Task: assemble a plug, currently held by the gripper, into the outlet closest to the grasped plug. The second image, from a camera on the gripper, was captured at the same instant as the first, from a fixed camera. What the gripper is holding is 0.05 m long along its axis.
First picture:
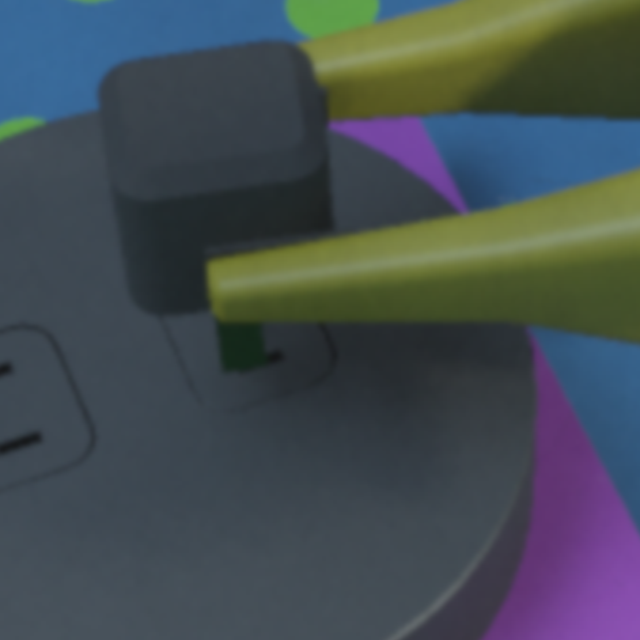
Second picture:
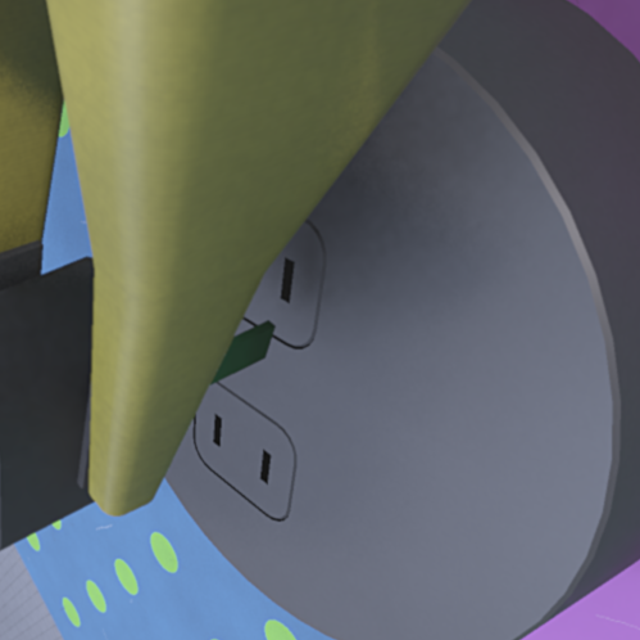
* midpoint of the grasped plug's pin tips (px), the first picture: [238, 329]
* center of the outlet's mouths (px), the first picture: [244, 327]
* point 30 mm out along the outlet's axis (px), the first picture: [233, 197]
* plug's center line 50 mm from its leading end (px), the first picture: [210, 106]
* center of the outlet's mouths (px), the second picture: [257, 264]
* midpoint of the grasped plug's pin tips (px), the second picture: [239, 312]
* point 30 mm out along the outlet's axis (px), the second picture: [92, 331]
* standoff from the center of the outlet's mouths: 8.1 mm
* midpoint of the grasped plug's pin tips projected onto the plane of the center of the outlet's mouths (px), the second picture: [281, 294]
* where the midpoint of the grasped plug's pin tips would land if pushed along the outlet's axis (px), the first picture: [241, 363]

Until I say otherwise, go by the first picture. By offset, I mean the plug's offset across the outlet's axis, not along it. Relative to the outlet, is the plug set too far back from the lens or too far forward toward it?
Too far forward toward the lens, 6.1 mm.

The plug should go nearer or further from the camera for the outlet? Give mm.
Further, 6.1 mm.

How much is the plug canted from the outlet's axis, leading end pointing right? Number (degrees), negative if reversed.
1

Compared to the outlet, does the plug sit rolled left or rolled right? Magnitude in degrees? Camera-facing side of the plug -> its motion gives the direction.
left, 13°

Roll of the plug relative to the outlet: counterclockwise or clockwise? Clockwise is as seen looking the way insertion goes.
clockwise

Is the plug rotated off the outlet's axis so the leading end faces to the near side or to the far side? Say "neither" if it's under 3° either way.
neither

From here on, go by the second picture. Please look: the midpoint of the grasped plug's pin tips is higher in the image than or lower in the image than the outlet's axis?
lower

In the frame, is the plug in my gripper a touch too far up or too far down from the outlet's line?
down

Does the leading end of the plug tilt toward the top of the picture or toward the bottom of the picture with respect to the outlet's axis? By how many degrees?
up, 2°
